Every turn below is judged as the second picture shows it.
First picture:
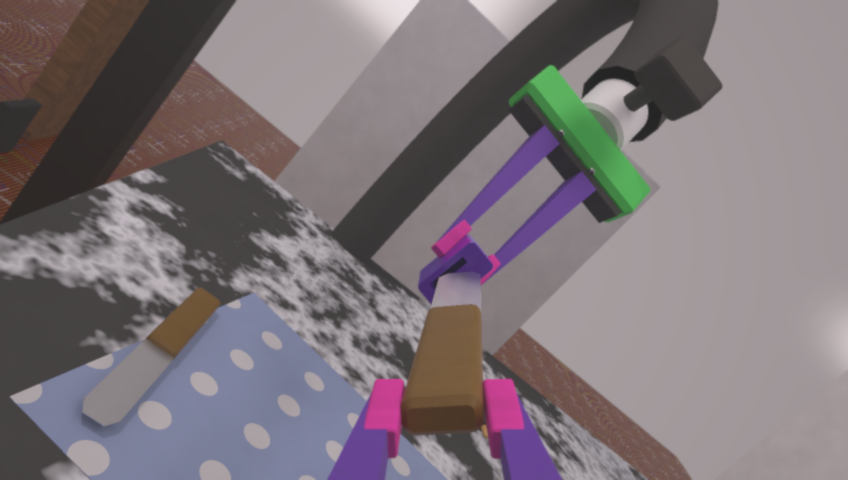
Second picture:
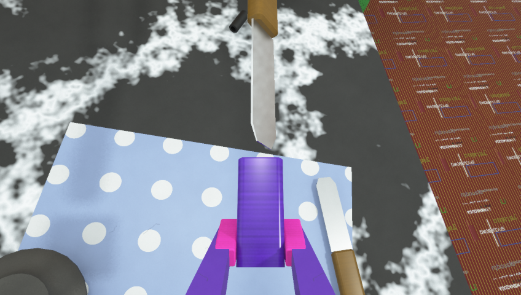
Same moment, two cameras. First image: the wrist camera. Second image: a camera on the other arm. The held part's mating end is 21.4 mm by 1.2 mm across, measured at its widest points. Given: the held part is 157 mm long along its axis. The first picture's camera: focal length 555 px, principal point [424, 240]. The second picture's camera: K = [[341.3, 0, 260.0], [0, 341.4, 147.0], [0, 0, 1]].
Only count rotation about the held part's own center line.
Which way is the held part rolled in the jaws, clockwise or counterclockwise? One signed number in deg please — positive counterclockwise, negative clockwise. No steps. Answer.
-6
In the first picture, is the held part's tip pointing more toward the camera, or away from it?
away
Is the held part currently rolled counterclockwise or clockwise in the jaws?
clockwise
